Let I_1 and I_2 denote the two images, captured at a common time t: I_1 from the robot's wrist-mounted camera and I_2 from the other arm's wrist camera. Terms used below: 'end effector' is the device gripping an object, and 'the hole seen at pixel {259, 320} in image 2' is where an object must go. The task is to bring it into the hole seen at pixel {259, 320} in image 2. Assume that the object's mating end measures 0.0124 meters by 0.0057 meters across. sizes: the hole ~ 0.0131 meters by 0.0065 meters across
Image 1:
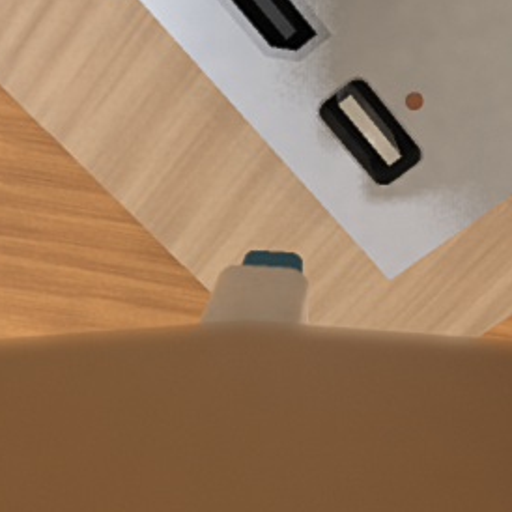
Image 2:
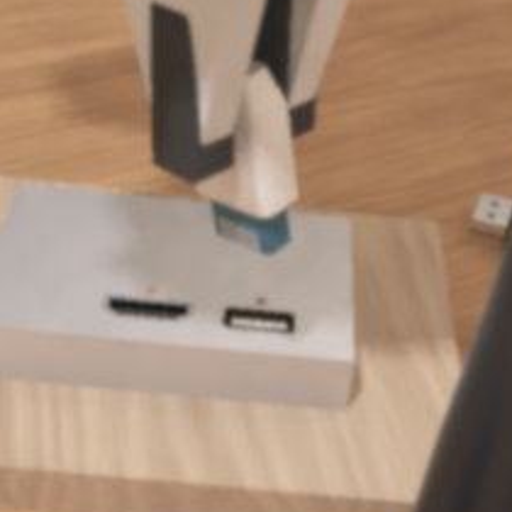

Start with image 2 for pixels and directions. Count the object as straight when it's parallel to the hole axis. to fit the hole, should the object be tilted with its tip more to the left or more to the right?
left
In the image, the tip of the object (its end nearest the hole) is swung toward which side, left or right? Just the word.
right
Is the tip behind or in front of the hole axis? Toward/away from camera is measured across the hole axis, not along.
In front
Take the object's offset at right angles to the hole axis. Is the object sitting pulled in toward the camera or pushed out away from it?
Pulled in toward the camera, 14.4 mm.
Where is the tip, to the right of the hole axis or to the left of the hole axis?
Left
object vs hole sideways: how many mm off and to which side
2.5 mm, left
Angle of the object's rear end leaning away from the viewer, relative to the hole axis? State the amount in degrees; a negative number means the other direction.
-3
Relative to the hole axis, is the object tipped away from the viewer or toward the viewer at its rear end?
Toward
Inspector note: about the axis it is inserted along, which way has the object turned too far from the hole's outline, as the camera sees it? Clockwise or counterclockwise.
clockwise
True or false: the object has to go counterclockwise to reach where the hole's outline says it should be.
True.
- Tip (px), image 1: (272, 308)
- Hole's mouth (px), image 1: (371, 133)
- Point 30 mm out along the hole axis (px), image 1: (413, 261)
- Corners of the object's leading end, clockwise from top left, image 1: (244, 248), (303, 251), (299, 366), (243, 362)
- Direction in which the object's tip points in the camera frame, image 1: [0.14, -0.46, 0.88]
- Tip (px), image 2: (253, 237)
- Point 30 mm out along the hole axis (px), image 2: (275, 175)
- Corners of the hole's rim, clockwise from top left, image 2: (224, 306), (295, 313), (294, 334), (222, 326)
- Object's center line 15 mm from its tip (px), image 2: (241, 155)
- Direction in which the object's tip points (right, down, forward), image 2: [0.08, 0.79, 0.61]
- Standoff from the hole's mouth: 26.1 mm
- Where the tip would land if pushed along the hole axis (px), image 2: (240, 366)
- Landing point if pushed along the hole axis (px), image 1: (260, 193)
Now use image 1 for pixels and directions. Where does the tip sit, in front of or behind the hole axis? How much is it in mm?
Behind, 4.2 mm
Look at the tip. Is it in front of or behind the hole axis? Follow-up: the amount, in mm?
Behind, 4.2 mm
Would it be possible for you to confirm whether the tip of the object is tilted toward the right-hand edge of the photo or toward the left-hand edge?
It is tilted toward the right-hand edge.
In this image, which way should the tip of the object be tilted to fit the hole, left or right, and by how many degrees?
Left, 8 degrees
